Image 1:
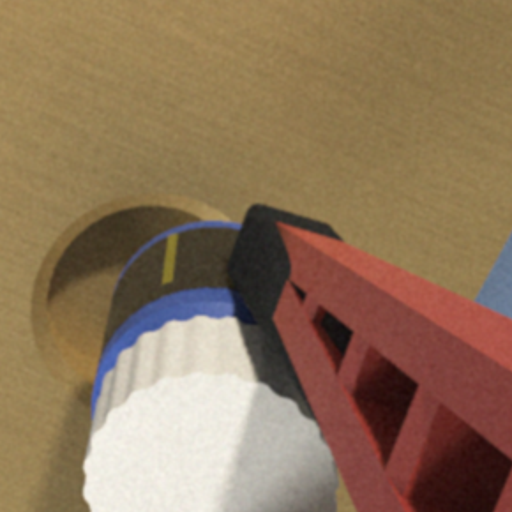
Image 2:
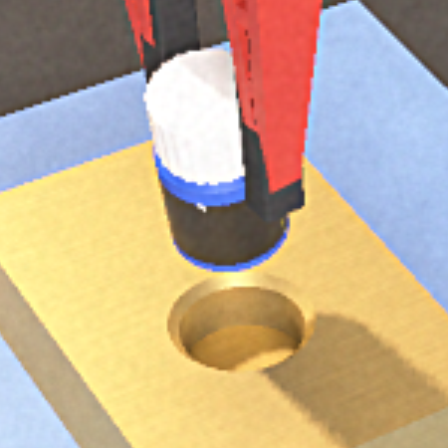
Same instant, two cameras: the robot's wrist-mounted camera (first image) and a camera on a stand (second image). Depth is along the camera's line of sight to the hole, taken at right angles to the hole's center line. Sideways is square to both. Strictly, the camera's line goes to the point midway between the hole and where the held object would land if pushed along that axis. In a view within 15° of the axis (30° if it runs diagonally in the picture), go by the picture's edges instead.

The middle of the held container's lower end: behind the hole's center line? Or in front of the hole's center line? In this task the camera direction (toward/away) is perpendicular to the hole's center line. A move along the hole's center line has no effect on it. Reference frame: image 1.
in front
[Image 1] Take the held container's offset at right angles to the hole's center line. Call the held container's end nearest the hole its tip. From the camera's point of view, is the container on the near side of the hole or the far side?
The near side.
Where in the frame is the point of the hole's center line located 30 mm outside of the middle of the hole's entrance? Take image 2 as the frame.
[231, 197]
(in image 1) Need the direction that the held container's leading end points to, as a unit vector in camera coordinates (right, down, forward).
[0.17, -0.31, 0.94]
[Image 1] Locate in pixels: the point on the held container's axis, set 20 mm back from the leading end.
[212, 393]
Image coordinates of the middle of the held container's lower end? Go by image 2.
[231, 232]
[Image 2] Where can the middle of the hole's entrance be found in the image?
[241, 320]
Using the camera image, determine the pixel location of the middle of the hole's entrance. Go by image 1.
[150, 309]
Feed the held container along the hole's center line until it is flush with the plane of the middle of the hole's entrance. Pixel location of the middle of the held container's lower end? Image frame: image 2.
[237, 297]
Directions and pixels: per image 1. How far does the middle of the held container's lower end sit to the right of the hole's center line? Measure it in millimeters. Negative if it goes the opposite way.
6.3
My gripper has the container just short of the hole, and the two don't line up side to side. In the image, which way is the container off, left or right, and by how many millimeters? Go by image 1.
Right, 6.3 mm
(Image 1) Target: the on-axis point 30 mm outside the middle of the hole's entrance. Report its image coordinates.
[190, 404]
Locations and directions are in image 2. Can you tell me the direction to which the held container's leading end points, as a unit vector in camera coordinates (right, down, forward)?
[-0.01, 0.57, 0.82]
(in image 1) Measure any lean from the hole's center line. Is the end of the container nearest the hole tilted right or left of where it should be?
right
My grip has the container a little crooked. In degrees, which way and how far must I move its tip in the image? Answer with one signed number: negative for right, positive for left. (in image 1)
11°
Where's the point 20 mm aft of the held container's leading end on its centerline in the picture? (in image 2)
[218, 162]
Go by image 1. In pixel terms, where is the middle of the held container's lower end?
[215, 312]
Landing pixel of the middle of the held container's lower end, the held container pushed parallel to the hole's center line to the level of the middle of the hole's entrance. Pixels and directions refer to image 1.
[191, 269]
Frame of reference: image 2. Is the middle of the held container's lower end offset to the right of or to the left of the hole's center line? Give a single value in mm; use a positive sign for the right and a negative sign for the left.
-0.6
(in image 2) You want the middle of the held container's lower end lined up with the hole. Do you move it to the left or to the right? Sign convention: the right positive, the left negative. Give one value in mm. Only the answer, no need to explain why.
0.6
